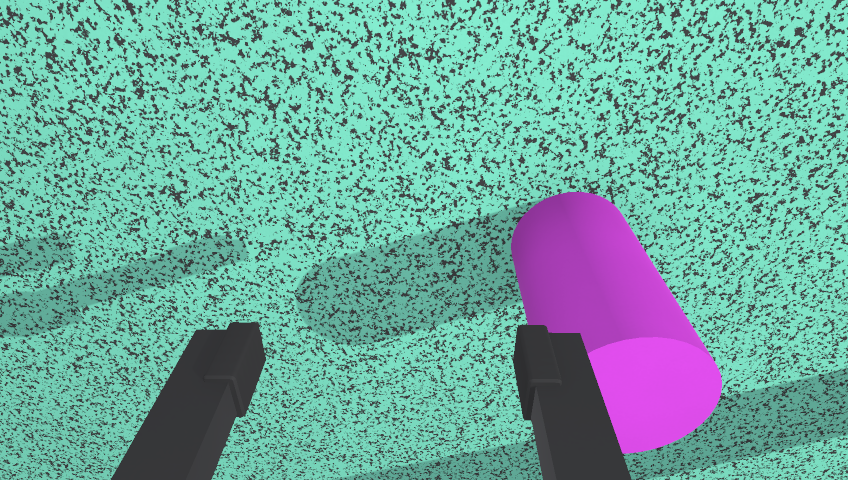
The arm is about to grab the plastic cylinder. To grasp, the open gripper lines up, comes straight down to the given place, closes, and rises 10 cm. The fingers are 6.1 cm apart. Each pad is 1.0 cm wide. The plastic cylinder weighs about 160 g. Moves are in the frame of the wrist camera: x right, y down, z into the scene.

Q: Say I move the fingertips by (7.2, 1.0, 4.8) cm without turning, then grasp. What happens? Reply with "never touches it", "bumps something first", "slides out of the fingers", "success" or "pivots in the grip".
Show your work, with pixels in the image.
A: Open fingertips: (522, 341) and (705, 343)
Their height above the table: 6.4 cm
Way in: clear.
The fingers overlap it by 2.4 cm from their tips.
Width at the pads: 4.9 cm
Once gripped, the pads press on it head-on.
Weight: about 160 g
Center of mass: (594, 306), 0.1 cm horizontally from the middle of where it's gripped
The pads can hold that.
Answer: success
